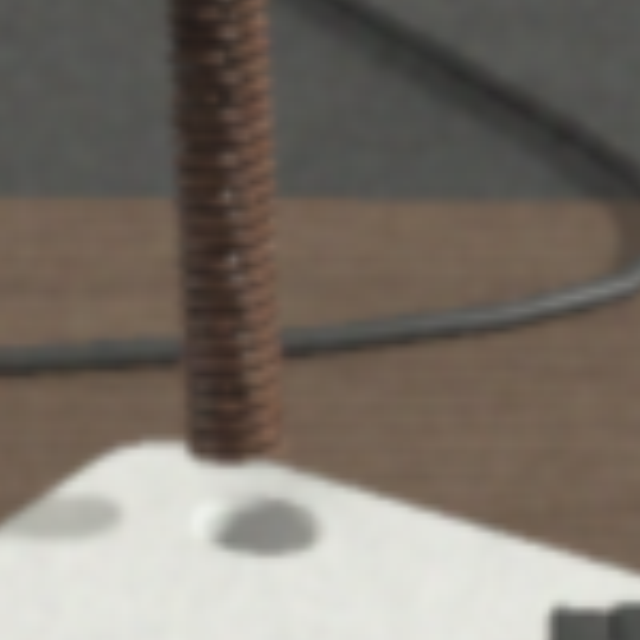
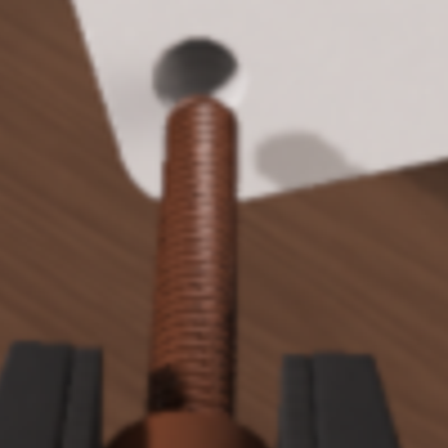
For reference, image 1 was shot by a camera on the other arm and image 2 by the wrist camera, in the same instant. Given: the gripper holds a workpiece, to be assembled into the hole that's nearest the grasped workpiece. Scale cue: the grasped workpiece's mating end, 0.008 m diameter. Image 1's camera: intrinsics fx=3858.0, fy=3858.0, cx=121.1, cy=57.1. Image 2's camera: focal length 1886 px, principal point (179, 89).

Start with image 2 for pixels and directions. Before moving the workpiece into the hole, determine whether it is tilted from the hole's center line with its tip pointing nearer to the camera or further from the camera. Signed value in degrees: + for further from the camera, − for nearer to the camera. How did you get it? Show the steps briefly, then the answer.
If it were straight, the workpiece would be seen about 29° from end-on
It's seen about 39° from end-on
Its rear end leans 39 - 29 = 10° further from the camera, so its tip points nearer to the camera
Answer: -10
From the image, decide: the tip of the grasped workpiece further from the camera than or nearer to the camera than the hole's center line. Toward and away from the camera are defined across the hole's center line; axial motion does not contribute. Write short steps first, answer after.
Image 2: tip at (202, 123), hole at (199, 78)
Image 1: tip at (235, 451), hole at (258, 525)
Let g be the gap along the axis, d the offset away from image 2's camera, and s the offset to the right in image 2
s ≈ 0.5 mm
In image 2 it looks 4.7 mm out along the axis: 0.47 g + 0.88 d = 4.7
In image 1 it looks 5.4 mm out along the axis: 0.9 g + 0.3 d - 0.32 s = 5.4
Solving: g = 5.3 mm, d = 2.5 mm
Answer: further
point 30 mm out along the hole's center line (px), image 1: (287, 157)
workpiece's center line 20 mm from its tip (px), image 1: (224, 196)
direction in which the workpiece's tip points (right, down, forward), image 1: [0.05, 0.98, 0.21]
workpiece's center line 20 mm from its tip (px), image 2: (197, 254)
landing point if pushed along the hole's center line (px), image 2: (203, 99)
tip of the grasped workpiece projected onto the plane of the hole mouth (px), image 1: (230, 515)
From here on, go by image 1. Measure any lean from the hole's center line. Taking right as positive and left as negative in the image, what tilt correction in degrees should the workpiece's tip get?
-7°
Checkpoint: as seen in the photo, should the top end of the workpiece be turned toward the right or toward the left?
right
